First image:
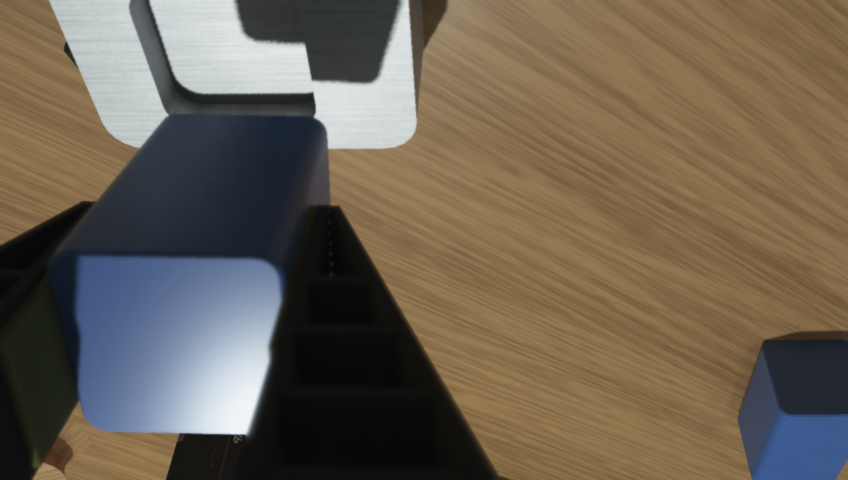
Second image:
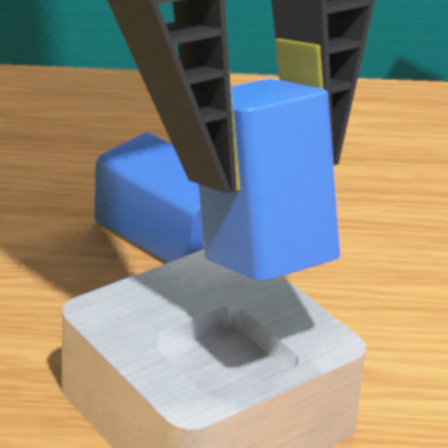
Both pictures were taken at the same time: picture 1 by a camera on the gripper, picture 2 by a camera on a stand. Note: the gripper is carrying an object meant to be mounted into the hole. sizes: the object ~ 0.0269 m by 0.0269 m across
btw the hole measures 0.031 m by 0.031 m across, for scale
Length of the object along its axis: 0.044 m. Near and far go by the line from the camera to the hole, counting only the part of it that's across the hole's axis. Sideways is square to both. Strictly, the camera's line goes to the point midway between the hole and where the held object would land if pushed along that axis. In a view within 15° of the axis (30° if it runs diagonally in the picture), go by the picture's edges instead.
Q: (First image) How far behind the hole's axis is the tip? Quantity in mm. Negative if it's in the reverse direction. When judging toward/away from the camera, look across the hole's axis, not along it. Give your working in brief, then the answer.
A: The first image: tip at (250,190), hole at (227,62)
The second image: tip at (271,258), hole at (224,350)
Let g be the gap along the axis, d the offset away from the first image's camera, and s the offset to the right in the first image
s ≈ 10.7 mm
In the first image it looks 18.1 mm out along the axis: 0.62 g + 0.78 d - 0.04 s = 18.1
In the second image it looks 24.6 mm out along the axis: 0.78 g - 0.6 d + 0.15 s = 24.6
Solving: g = 29.6 mm, d = 0.2 mm
Answer: 0.2
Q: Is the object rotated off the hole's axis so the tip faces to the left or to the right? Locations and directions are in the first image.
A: Right
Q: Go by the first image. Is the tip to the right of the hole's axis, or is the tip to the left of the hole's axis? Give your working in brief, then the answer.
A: Tip at (250,190), hole at (227,62)
Gap along the axis ≈ 29.6 mm
Pushed straight in, it lands at (281,83)
Its miss has a component of 58.2 px to the right
Scale that way ≈ 5.42 px/mm
Offset = 58.2 / 5.42 = 10.7 mm
Answer: Right
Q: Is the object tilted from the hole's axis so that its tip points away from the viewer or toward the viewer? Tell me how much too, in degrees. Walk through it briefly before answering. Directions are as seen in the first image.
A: If it were straight, the object would be seen about 46° from end-on
It's seen about 28° from end-on
Its tail end leans 46 - 28 = 18° toward the viewer, so its tip points away from the viewer
Answer: Away, 18°
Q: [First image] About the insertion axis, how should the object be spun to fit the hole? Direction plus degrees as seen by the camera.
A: CCW 3°
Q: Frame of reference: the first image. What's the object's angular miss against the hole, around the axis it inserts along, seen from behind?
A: 3 degrees clockwise
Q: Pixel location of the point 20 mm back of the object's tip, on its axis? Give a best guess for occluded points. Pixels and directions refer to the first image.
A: (223,249)
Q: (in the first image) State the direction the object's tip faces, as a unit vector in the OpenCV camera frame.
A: [0.01, -0.49, 0.87]
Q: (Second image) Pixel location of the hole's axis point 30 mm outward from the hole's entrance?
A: (231,258)
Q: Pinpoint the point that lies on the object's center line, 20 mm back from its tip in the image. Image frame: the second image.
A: (265,184)
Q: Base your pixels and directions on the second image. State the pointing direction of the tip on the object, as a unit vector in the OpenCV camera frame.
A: [0.11, 0.98, 0.14]
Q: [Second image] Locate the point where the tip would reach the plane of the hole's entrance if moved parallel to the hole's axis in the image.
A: (264,348)
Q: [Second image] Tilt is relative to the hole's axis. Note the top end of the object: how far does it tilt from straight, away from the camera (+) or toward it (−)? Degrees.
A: 16°
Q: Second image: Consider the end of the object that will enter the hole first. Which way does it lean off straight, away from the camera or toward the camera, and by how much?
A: Toward the camera, 16°
